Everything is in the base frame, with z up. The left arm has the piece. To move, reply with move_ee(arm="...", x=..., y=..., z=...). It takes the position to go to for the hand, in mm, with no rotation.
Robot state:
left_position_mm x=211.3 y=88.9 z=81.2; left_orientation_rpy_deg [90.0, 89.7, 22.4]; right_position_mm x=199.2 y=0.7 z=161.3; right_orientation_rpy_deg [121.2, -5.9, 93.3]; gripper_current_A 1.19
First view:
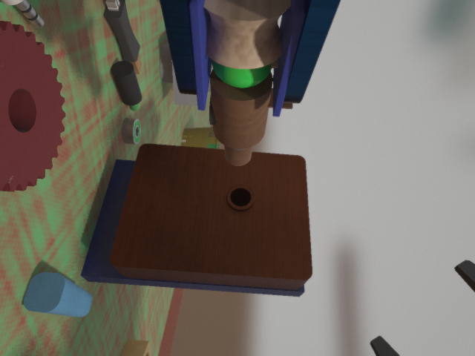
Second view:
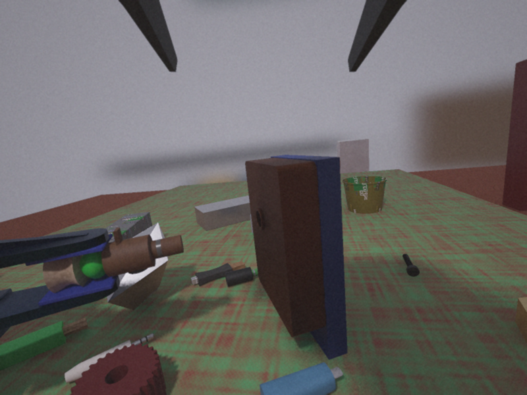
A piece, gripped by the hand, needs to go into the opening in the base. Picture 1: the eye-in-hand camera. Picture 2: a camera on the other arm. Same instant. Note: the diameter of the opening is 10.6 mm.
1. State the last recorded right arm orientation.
[121.2, -5.9, 93.3]
